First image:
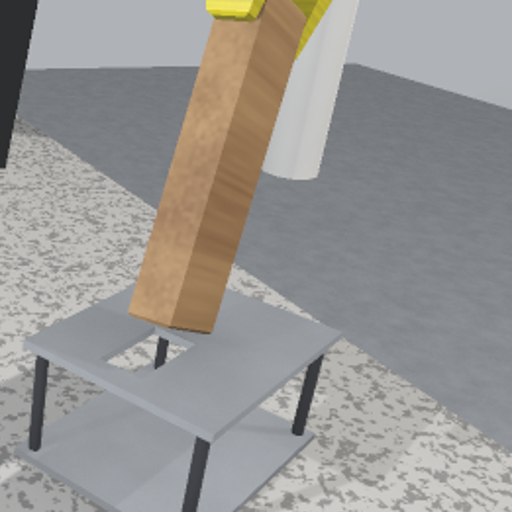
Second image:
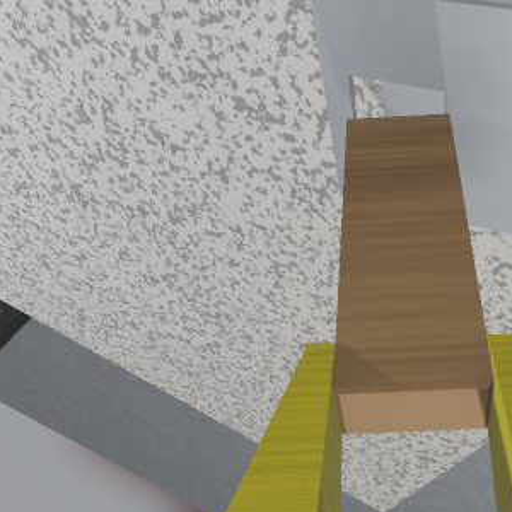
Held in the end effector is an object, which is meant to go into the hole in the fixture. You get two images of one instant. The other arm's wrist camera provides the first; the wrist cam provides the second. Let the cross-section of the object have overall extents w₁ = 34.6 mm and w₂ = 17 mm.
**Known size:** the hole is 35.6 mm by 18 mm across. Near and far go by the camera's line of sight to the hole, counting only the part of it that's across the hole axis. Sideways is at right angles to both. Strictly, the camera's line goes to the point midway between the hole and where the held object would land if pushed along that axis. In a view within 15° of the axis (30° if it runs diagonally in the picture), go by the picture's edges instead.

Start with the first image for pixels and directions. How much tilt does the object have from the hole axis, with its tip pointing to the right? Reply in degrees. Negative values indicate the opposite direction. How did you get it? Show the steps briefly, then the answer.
Tip at (170, 325)
50 mm back along its center line: (210, 191)
If it were straight, that would be at (192, 195)
The difference has a component of 18.3 px to the right
At about 2.95 px/mm, that's 18.3 / 2.95 = 6.2 mm
Its tail end leans asin(6.2 / 50) = 7° that way, so its tip points to the left
Answer: -7
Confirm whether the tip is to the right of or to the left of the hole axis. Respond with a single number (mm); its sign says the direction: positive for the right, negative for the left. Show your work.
Tip at (170, 325), hole at (148, 351)
Gap along the axis ≈ 10.5 mm
Pushed straight in, it lands at (166, 350)
Its miss has a component of 17.1 px to the right
Scale that way ≈ 2.78 px/mm
Offset = 17.1 / 2.78 = 6.2 mm
Answer: 6.2
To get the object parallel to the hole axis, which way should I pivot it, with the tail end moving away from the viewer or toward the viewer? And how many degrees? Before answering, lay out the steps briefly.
If it were straight, the object would be seen about 63° from end-on
It's seen about 86° from end-on
Its tail end leans 86 - 63 = 23° away from the viewer, so its tip points toward the viewer
Answer: 23° toward
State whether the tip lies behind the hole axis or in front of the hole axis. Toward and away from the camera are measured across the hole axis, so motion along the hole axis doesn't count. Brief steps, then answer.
The first image: tip at (170, 325), hole at (148, 351)
The second image: tip at (398, 139), hole at (396, 108)
Let g be the gap along the axis, d the offset away from the first image's camera, and s the offset to the right in the first image
s ≈ 6.1 mm
In the first image it looks 10.3 mm out along the axis: 0.87 g + 0.49 d - 0.01 s = 10.3
In the second image it looks 6.9 mm out along the axis: 0.61 g - 0.71 d + 0.34 s = 6.9
Solving: g = 10.6 mm, d = 2.3 mm
Answer: behind
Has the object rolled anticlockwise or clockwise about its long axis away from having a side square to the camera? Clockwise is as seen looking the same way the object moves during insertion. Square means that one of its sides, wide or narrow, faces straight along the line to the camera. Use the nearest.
clockwise
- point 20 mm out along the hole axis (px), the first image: (156, 302)
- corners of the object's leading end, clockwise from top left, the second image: (350, 120), (445, 115), (444, 156), (354, 161)
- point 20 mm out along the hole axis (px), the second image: (373, 140)
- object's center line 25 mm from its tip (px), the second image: (401, 178)
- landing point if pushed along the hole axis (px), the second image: (410, 122)
